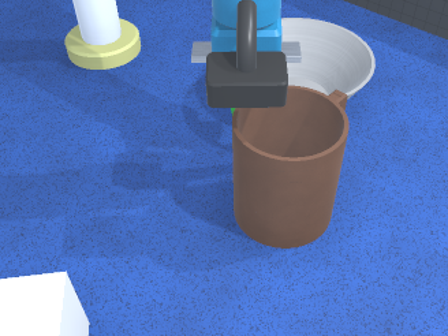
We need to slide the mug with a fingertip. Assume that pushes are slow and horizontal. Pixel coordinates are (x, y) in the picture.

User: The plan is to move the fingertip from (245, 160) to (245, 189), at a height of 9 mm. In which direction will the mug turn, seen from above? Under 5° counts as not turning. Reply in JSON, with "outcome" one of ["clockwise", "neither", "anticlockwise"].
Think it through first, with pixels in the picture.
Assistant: In the picture, it goes mostly down.
The center of mass is at (289, 170). Projected to the push's height, it's at (287, 198).
The push's line passes left of the center of mass.
Pushing down, left of the center of mass, turns it counterclockwise.
Answer: {"outcome": "anticlockwise"}
